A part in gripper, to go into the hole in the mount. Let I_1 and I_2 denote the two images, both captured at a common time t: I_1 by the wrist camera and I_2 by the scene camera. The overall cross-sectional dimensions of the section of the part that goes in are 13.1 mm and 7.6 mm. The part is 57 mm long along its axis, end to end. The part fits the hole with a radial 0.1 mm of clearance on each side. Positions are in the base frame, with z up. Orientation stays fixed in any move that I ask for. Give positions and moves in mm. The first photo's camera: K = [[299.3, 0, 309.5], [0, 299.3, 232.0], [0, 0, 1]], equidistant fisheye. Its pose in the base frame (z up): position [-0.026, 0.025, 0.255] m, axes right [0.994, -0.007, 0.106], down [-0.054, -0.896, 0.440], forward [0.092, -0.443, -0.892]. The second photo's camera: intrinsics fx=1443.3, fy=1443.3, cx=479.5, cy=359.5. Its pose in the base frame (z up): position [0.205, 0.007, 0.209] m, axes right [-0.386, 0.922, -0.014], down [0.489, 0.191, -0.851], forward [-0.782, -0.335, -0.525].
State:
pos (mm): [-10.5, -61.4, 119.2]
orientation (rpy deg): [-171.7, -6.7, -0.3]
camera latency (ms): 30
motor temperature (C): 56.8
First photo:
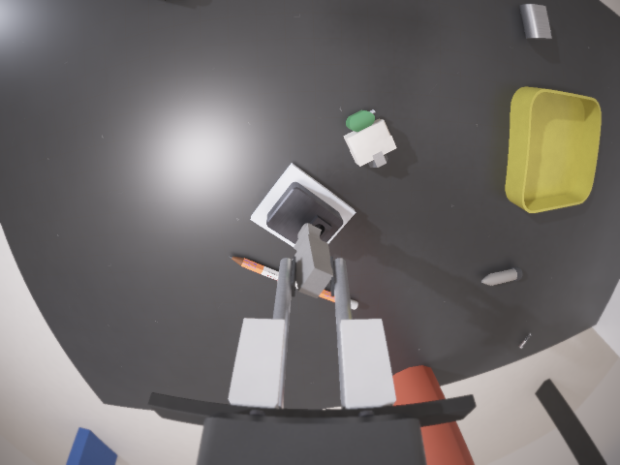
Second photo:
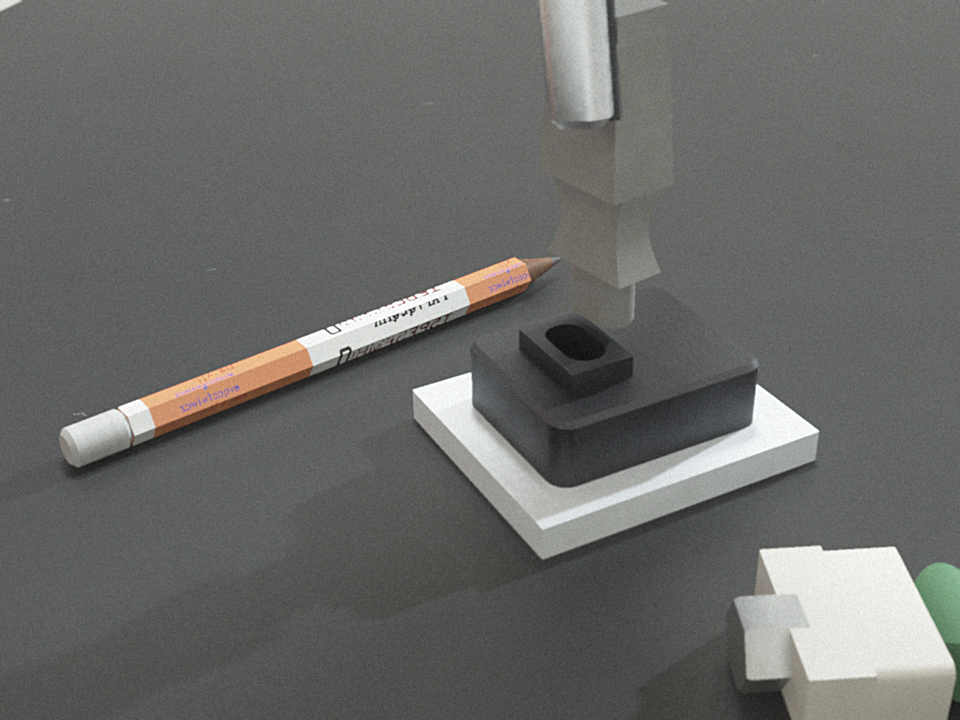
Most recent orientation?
[-171.7, -6.7, -0.3]
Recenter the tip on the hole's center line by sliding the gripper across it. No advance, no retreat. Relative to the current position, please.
[7.4, -2.4, 0.0]
